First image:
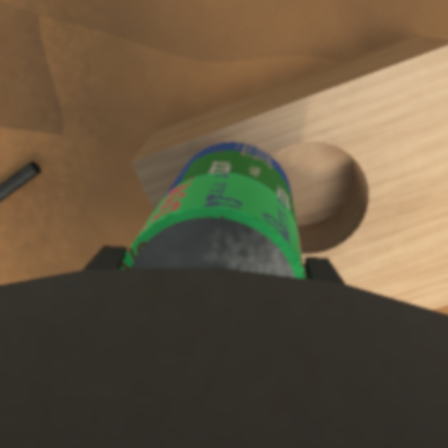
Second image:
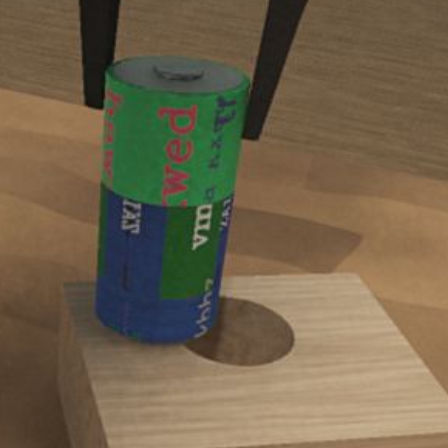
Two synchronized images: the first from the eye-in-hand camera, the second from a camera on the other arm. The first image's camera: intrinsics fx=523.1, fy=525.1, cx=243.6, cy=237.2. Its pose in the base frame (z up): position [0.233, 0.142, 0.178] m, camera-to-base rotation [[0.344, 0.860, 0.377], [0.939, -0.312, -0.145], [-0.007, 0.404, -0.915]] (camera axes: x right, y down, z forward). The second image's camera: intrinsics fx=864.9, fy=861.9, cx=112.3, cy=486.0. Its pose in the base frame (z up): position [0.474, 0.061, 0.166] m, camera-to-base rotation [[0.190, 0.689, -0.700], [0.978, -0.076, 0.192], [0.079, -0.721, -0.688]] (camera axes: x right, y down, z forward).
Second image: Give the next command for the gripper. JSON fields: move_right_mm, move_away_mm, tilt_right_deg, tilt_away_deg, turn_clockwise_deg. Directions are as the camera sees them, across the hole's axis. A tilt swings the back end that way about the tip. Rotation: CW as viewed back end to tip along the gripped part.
{"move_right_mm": 21.6, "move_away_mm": -0.4, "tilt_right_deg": 2, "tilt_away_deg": -4, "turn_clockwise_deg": 0}
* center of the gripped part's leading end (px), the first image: (233, 200)
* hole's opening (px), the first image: (309, 200)
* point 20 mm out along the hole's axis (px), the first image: (318, 227)
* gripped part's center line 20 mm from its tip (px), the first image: (228, 223)
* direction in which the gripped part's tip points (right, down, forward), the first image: [0.04, -0.35, 0.94]
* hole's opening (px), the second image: (232, 329)
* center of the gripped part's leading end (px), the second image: (155, 312)
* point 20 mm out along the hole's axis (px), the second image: (246, 263)
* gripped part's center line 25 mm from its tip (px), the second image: (163, 225)
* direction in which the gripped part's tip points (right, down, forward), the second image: [-0.05, 0.77, 0.64]
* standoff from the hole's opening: 1.2 mm
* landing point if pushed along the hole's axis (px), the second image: (154, 316)
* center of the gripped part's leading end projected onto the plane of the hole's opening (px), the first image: (233, 198)
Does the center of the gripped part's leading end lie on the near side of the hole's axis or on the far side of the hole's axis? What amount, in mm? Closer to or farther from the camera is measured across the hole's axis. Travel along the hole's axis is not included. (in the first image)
3.3 mm to the near side
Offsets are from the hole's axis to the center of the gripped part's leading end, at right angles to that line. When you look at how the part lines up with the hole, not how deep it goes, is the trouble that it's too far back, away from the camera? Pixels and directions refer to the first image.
No
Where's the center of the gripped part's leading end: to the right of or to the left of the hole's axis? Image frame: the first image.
left
